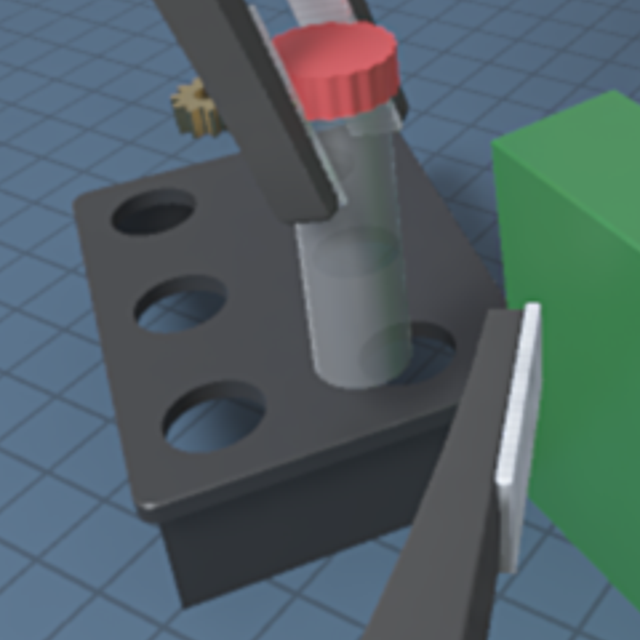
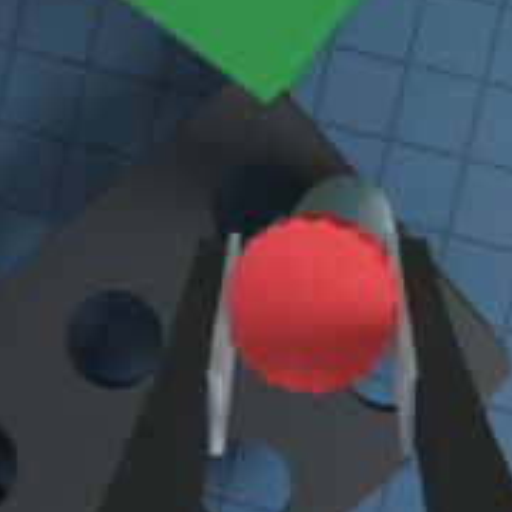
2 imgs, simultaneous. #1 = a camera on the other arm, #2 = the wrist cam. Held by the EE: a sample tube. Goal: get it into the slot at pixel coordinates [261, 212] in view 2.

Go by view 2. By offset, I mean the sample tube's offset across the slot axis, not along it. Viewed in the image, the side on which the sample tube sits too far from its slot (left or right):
Right
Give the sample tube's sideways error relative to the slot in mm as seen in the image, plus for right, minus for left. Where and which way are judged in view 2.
+18.5 mm
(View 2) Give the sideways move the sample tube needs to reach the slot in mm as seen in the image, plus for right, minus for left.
-18.5 mm
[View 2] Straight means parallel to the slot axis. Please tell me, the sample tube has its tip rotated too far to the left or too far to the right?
Too far to the right.
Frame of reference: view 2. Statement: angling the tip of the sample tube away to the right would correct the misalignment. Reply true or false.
false
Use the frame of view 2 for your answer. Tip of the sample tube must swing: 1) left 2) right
1
